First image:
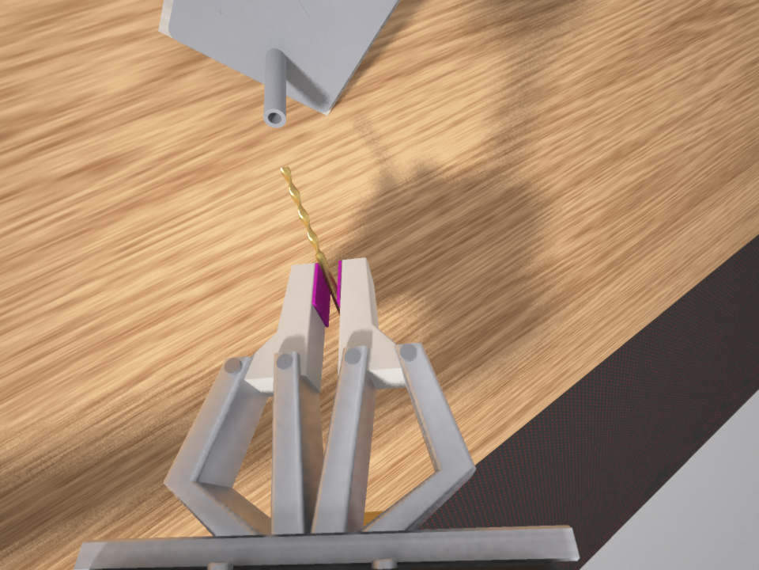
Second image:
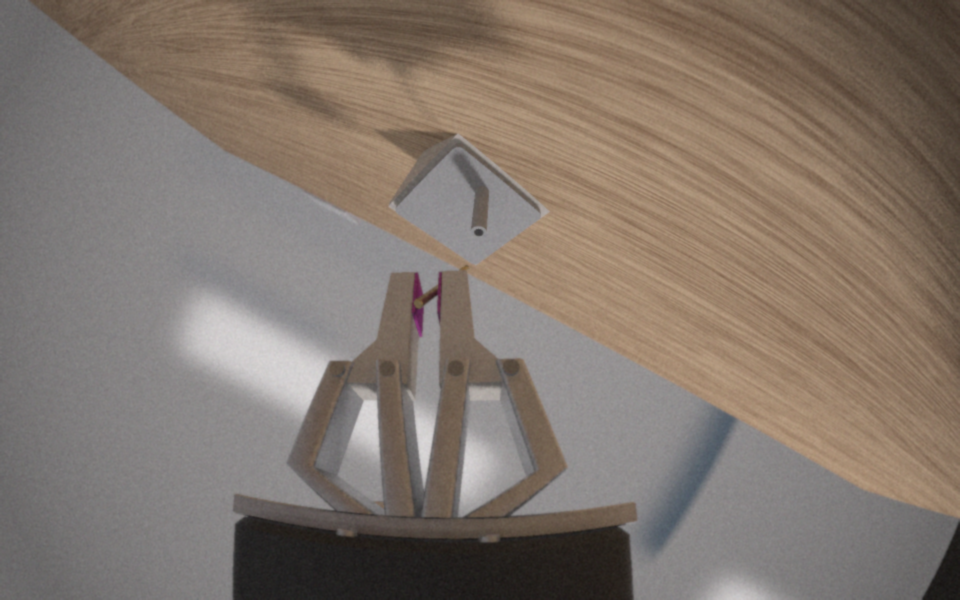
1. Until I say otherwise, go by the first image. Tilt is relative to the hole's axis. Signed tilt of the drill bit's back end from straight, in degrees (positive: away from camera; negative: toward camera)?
+27°
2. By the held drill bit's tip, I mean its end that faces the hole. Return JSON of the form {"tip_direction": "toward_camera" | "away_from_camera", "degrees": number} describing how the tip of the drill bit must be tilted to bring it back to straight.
{"tip_direction": "away_from_camera", "degrees": 27}
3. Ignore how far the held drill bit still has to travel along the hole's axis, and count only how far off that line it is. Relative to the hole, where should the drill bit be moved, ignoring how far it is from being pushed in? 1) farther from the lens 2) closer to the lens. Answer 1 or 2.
1
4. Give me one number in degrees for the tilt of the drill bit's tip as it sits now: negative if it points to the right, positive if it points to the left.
+23°
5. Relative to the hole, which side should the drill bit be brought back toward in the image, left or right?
Left
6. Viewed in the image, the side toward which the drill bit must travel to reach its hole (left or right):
Left
